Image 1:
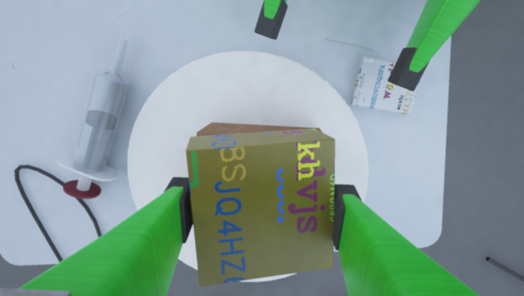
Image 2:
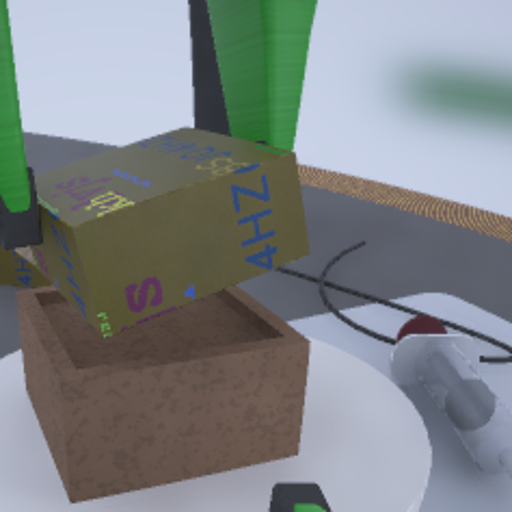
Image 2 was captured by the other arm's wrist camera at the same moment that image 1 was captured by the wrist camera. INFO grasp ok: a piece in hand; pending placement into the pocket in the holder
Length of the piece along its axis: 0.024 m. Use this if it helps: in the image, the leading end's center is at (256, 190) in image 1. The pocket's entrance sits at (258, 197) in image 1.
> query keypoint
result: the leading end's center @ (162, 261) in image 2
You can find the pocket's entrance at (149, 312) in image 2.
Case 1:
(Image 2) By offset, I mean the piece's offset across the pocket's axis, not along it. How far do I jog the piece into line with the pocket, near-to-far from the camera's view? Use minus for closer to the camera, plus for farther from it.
+10 mm
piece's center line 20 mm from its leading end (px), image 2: (144, 184)
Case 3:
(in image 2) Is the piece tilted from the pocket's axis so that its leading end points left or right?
right
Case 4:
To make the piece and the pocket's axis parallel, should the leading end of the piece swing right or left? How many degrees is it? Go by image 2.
left, 12 deg
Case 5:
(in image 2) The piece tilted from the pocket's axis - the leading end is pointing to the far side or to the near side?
far side
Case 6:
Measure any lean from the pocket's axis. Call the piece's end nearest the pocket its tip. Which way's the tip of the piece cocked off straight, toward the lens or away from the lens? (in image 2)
Away
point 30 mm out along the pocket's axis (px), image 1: (253, 225)
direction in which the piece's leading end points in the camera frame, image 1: [-0.17, -0.22, 0.96]
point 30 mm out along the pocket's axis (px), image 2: (147, 201)
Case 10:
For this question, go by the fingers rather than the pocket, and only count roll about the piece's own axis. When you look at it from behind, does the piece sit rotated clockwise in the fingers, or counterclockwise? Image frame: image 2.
counterclockwise
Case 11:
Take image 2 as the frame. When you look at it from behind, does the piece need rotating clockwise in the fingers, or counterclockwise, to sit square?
clockwise
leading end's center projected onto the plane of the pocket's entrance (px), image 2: (163, 326)
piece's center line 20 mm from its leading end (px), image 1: (264, 209)
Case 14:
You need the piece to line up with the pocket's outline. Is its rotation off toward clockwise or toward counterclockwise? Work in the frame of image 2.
It's off toward counterclockwise.
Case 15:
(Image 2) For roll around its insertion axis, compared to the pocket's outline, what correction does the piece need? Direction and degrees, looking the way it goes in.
Clockwise 5°
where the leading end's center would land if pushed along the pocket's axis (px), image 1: (259, 177)
